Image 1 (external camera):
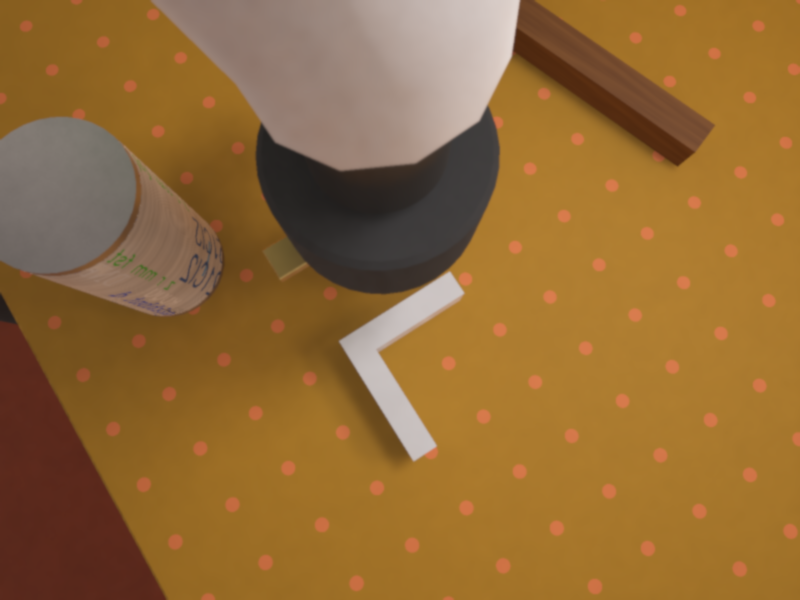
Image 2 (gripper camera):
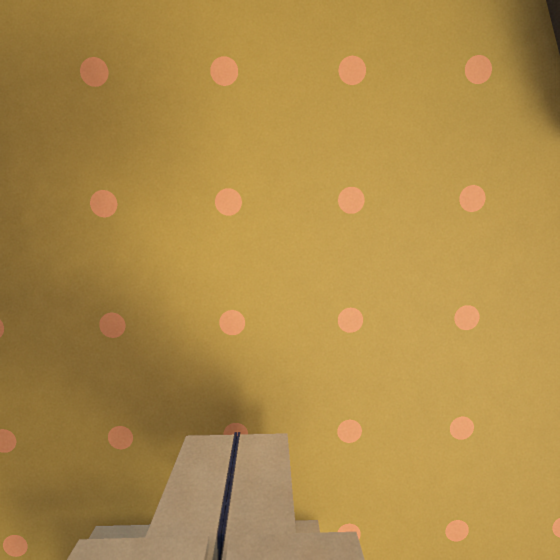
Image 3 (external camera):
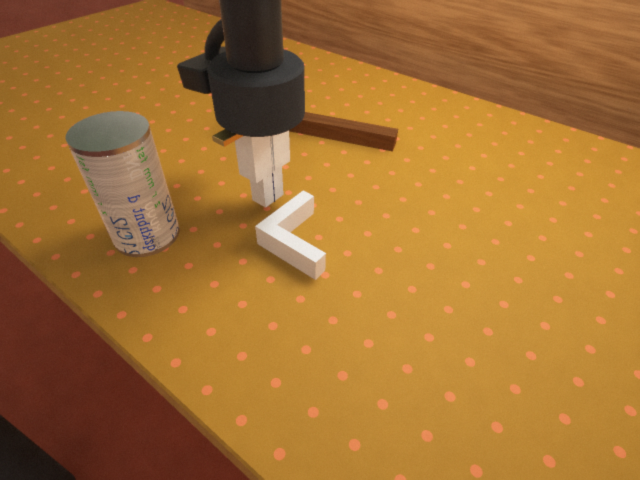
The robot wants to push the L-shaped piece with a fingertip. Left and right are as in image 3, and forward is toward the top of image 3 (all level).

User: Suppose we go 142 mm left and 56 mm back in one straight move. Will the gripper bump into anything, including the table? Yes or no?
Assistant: Yes
